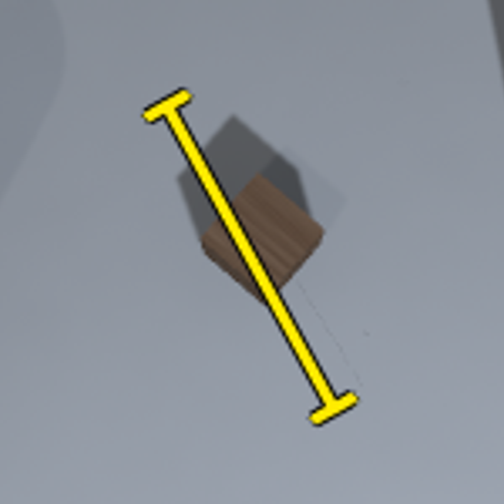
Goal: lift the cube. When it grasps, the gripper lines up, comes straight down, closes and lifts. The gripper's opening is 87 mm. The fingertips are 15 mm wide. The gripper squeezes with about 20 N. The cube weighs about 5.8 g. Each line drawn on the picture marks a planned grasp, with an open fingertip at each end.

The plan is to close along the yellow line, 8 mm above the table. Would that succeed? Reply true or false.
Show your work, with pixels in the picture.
Open fingertips: (167, 106) and (333, 408)
Way in: clear.
The fingers overlap it by 14 mm from their tips.
Width at the pads: 25 mm
Once gripped, the pads press on it head-on.
Weight: about 5.8 g
Center of mass: (262, 241), 5 mm horizontally from the middle of where it's gripped
The pads can hold that.
Answer: true
